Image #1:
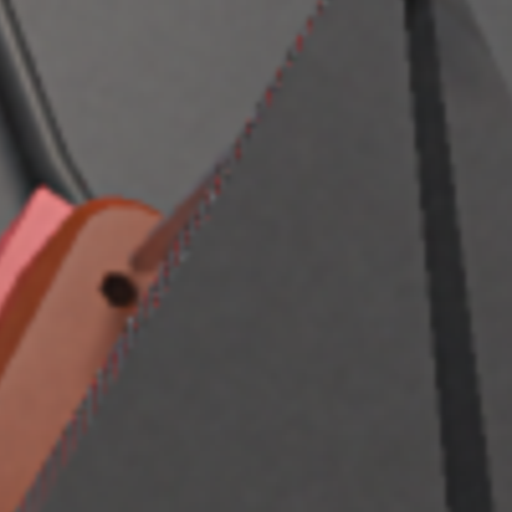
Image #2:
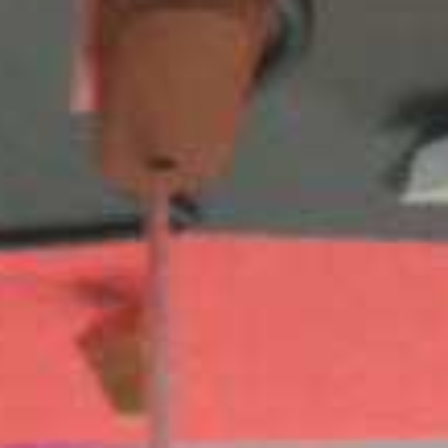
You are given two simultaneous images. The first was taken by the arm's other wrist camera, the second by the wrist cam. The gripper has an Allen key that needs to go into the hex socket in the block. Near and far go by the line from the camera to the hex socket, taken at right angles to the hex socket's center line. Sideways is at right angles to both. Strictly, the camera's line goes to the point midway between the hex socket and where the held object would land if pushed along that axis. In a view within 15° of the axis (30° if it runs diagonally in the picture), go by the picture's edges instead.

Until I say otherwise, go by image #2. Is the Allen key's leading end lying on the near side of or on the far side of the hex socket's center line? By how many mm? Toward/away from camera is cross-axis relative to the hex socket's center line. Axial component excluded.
2.7 mm to the far side
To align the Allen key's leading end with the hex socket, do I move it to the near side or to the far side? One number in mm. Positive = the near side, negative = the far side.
2.7
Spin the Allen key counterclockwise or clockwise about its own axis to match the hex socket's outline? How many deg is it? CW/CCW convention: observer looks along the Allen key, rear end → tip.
Hard to tell from this view: somewhere between 41° clockwise and 4° counterclockwise. A closer look or another angle would help.
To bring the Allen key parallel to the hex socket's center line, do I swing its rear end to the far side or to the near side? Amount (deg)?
0°
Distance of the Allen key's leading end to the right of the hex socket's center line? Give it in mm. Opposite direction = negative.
-0.6
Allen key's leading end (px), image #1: (141, 263)
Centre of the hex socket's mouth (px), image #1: (119, 290)
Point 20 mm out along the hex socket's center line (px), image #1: (204, 201)
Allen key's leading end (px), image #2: (157, 188)
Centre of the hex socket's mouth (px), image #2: (161, 164)
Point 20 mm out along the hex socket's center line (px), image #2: (163, 325)
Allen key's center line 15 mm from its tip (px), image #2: (158, 306)
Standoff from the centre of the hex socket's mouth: 2.1 mm
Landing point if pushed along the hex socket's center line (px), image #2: (157, 172)
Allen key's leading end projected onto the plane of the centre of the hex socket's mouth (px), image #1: (133, 271)
